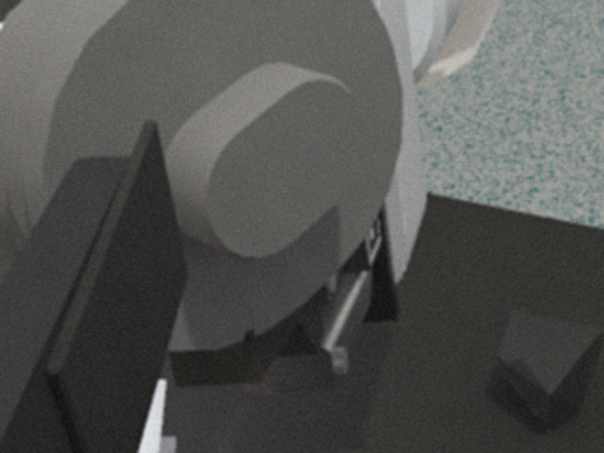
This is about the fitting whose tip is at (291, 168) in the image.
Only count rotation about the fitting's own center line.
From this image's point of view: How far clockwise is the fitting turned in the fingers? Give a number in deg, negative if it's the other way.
-23.3

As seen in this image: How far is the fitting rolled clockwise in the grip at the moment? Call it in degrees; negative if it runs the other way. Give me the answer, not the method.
-23.3
